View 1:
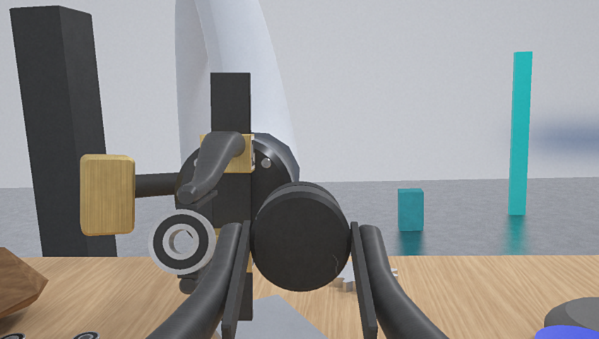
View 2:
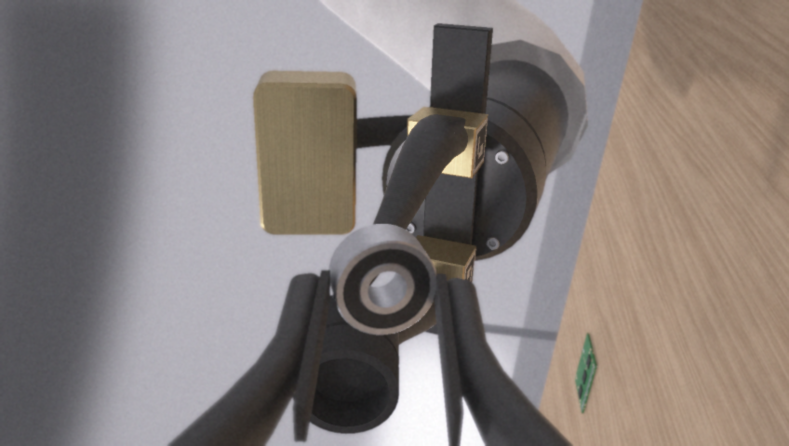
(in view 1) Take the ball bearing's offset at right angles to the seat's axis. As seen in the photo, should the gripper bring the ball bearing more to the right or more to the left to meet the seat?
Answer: It should bring it more to the right.
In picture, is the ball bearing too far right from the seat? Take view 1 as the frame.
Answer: No
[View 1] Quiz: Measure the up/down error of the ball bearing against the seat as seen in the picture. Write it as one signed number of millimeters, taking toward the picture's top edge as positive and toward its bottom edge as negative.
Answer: -6 mm
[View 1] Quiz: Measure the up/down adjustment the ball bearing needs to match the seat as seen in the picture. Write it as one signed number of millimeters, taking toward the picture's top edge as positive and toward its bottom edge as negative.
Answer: +6 mm
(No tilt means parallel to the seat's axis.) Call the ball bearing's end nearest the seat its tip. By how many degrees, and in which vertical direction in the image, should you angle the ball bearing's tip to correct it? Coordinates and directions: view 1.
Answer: 13° down
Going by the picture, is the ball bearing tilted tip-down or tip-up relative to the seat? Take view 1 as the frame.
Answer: tip-up
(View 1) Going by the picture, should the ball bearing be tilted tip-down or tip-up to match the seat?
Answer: tip-down
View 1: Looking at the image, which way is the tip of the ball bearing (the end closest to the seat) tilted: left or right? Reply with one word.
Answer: right
